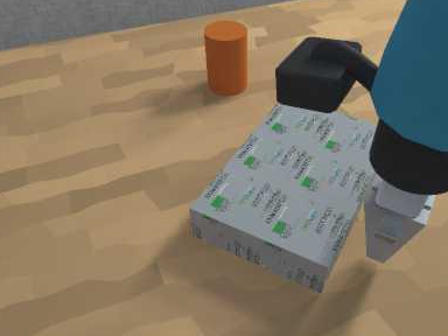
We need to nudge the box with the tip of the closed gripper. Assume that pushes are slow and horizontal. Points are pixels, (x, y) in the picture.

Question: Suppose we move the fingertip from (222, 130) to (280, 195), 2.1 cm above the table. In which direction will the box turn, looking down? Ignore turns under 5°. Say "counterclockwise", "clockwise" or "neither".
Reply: counterclockwise
